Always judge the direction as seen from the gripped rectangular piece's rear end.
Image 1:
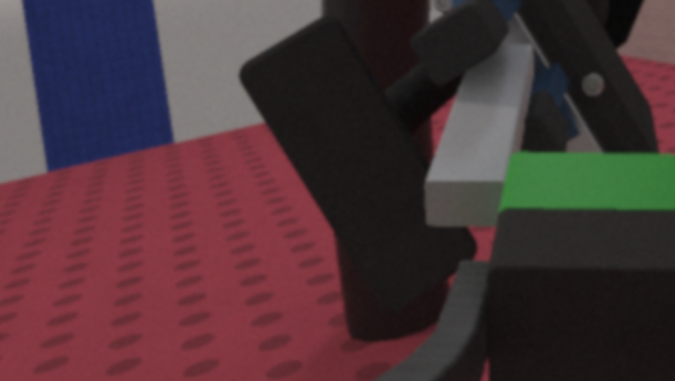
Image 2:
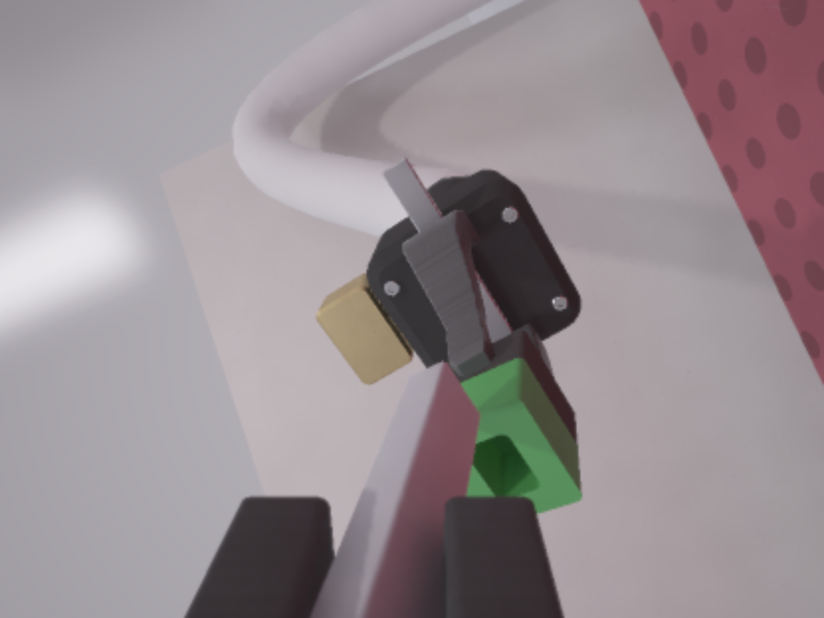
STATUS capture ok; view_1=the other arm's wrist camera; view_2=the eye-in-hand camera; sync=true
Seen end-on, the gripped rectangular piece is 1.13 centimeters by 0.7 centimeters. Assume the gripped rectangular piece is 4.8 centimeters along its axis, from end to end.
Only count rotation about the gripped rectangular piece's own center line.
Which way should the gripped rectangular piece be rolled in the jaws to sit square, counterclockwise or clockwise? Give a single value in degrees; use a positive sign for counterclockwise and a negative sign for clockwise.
-32
